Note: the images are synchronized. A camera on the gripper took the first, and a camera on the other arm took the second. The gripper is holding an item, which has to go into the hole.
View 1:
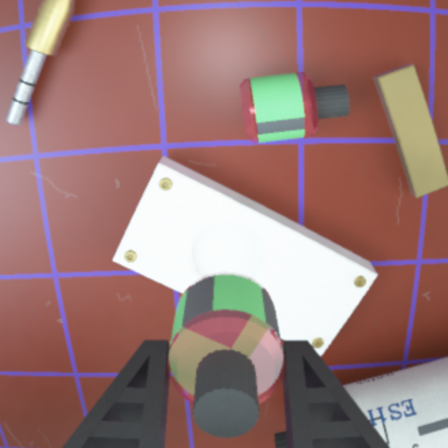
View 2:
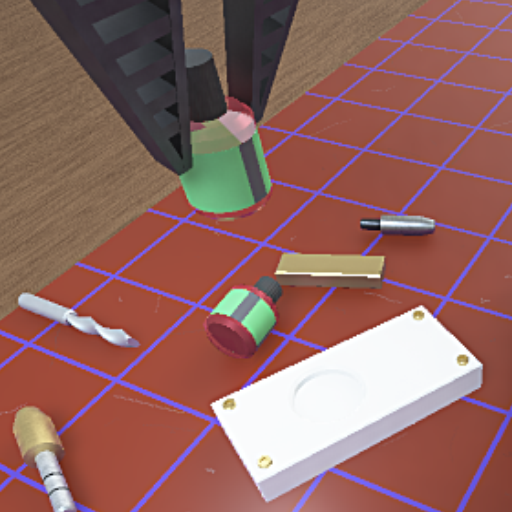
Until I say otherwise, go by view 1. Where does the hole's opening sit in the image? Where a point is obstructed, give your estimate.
(226, 257)

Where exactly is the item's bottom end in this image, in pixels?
(226, 312)

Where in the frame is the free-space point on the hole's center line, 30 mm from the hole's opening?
(226, 294)

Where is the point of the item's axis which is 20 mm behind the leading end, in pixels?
(226, 361)

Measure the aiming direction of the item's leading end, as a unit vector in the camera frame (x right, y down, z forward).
[0.00, -0.40, 0.92]

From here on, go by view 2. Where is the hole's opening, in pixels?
(327, 392)

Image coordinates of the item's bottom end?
(233, 201)

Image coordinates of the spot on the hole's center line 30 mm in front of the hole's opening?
(312, 332)

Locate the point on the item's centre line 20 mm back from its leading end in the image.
(210, 128)

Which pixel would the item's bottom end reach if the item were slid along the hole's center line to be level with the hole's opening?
(290, 377)

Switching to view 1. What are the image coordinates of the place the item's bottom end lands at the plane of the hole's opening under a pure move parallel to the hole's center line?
(226, 214)

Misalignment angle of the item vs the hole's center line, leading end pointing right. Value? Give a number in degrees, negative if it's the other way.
0

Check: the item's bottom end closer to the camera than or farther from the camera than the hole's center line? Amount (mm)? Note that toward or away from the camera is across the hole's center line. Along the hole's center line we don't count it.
17 mm closer

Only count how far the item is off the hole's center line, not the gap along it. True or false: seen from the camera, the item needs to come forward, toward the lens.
False

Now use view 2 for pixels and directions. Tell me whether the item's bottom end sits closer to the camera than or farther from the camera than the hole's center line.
farther

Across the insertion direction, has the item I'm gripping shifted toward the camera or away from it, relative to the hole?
It has shifted away from the camera.
